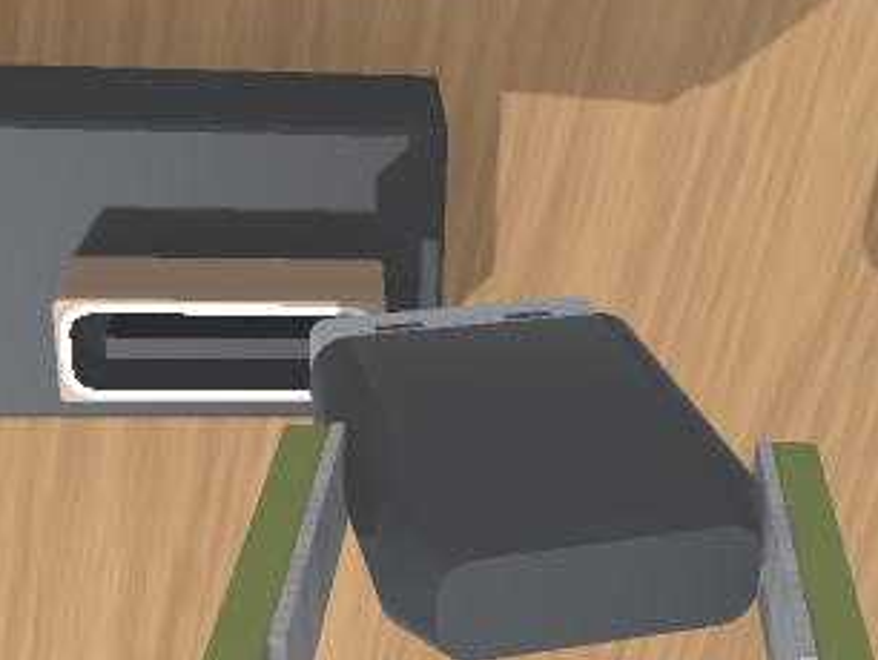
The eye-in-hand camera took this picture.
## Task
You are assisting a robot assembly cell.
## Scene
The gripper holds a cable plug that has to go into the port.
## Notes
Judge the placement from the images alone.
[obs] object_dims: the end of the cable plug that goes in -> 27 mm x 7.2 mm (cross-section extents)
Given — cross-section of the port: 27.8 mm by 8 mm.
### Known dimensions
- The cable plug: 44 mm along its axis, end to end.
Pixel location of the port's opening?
[223, 352]
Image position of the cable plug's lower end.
[454, 341]
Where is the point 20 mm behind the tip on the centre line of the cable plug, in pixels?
[512, 440]
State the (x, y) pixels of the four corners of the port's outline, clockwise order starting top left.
[67, 312], [372, 314], [371, 390], [73, 390]
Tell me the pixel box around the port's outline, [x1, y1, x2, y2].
[67, 312, 372, 390]
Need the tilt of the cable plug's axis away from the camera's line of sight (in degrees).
28
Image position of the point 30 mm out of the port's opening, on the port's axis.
[201, 515]
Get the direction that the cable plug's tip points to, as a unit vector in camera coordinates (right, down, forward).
[-0.30, -0.45, 0.84]
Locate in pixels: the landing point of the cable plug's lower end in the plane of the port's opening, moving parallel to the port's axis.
[451, 322]
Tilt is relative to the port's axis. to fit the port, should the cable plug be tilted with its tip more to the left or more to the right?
right
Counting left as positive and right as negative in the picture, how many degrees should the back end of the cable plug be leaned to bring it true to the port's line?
10°
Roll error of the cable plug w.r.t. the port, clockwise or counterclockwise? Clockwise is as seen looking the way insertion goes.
Counterclockwise
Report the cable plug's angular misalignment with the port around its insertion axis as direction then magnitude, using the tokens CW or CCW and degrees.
CCW 2
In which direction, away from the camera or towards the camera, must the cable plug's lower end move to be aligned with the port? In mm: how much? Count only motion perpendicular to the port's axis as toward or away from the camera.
3.0 mm away
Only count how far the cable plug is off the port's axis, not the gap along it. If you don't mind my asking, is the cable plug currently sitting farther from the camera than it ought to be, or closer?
closer
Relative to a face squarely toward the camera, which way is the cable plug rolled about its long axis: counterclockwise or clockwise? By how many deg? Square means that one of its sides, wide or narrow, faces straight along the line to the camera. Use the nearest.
28 degrees clockwise
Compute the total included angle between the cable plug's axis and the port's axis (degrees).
10
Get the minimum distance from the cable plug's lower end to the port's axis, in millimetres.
21.7
